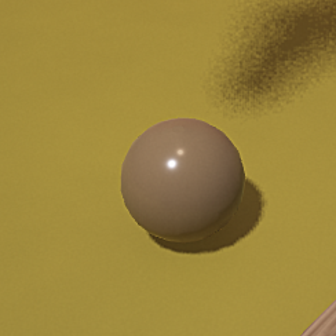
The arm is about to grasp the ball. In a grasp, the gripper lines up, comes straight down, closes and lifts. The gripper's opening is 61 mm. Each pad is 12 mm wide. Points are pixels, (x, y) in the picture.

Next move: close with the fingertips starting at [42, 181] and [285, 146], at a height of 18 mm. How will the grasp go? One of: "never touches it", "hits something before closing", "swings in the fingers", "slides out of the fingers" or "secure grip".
secure grip
